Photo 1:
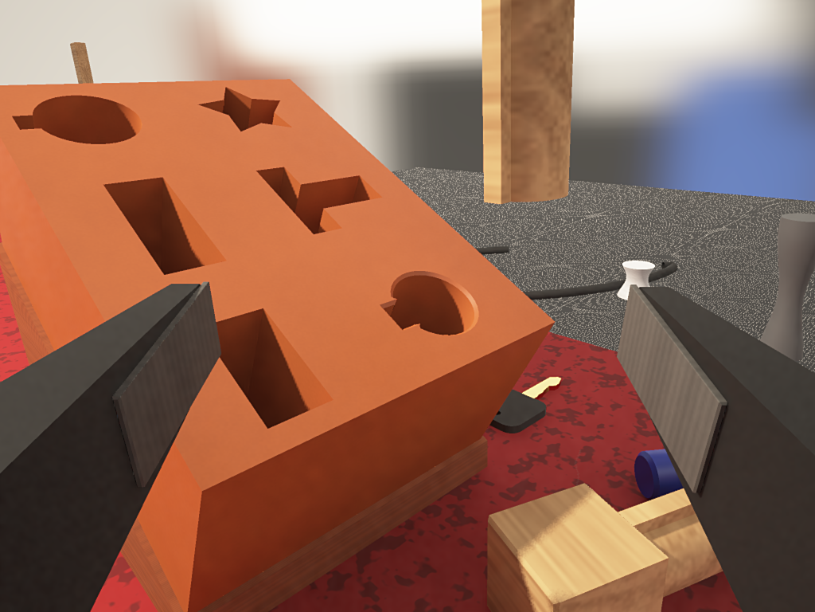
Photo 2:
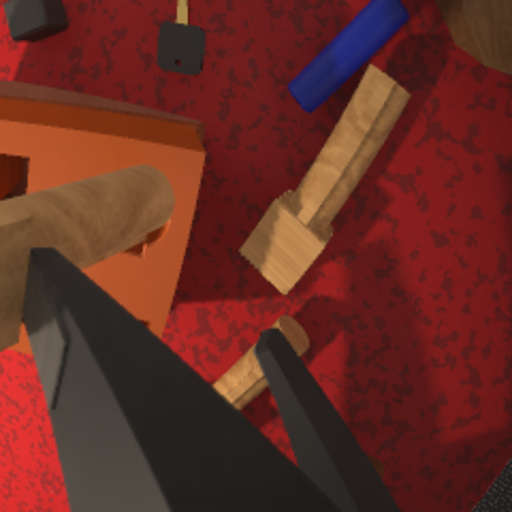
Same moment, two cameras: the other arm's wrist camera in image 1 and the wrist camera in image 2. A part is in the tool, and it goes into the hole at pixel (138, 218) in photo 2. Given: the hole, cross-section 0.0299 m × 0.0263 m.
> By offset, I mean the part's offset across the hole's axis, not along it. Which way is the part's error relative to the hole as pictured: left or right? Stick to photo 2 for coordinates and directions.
Right

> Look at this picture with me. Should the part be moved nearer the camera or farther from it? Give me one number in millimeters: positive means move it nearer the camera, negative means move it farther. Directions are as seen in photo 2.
-20.7 mm

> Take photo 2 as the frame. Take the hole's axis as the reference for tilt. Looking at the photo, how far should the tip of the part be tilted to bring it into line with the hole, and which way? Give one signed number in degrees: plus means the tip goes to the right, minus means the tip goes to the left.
-29°

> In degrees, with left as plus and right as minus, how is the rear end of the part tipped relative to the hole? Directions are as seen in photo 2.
+29°

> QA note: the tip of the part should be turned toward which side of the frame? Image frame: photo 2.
Left
